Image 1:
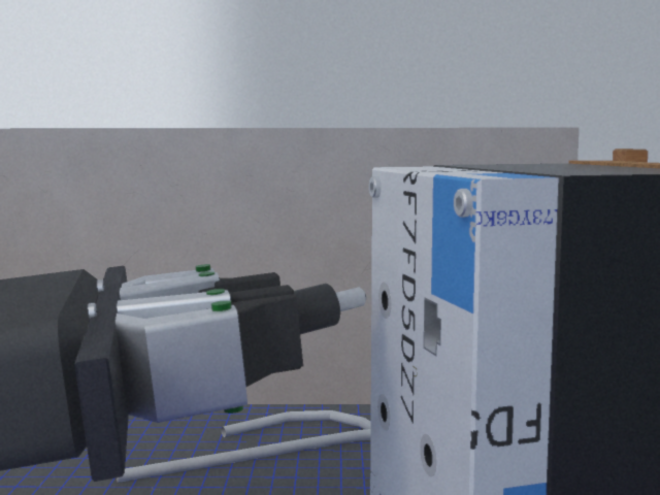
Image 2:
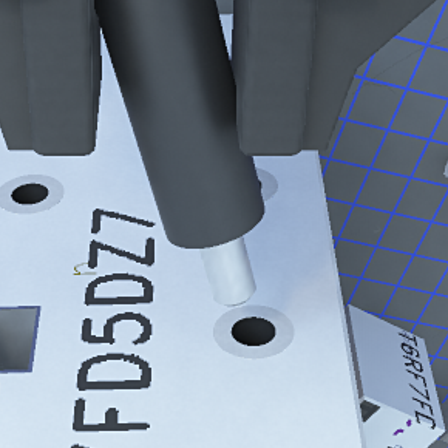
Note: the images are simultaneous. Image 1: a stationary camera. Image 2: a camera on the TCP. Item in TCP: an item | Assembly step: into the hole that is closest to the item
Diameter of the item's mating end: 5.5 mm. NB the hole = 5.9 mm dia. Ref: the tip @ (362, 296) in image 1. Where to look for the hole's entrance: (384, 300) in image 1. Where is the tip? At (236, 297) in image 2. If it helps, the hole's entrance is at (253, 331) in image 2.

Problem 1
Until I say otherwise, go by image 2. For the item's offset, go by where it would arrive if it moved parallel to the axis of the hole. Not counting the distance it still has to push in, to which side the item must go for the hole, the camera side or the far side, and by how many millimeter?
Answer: To the far side, 2.3 mm.
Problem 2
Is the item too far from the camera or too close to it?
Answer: Too close to the camera, by 2.3 mm.
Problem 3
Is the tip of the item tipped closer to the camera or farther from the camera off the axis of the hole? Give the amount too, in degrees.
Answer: Closer, 6.1 deg
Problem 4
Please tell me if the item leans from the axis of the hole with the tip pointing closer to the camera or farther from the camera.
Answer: Closer
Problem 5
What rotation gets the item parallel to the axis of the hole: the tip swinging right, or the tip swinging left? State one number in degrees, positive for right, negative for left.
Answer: -13.7
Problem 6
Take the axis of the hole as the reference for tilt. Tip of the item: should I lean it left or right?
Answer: Left.
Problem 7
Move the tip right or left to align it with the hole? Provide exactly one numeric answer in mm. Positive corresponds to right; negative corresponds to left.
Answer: 2.3
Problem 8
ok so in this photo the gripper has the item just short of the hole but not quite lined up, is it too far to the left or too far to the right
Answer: too far to the left
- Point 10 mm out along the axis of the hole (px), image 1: (352, 302)
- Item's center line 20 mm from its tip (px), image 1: (300, 311)
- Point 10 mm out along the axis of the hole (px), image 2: (255, 270)
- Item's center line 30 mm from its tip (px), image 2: (171, 63)
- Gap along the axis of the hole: 7.6 mm
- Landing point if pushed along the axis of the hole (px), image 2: (235, 343)
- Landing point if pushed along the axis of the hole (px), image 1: (387, 294)
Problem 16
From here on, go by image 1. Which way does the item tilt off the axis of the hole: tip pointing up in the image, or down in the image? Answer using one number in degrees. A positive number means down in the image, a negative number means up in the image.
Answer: -9.3
